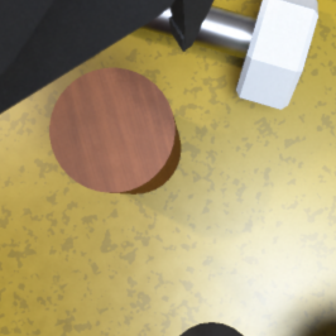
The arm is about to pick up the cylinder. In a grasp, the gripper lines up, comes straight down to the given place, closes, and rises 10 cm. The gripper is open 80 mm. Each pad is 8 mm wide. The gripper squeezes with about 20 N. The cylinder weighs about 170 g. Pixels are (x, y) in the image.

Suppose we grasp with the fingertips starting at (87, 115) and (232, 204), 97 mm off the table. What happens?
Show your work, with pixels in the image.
Way in: a finger hits the cylinder at (74, 115).
Answer: A finger hits the cylinder on the way in.
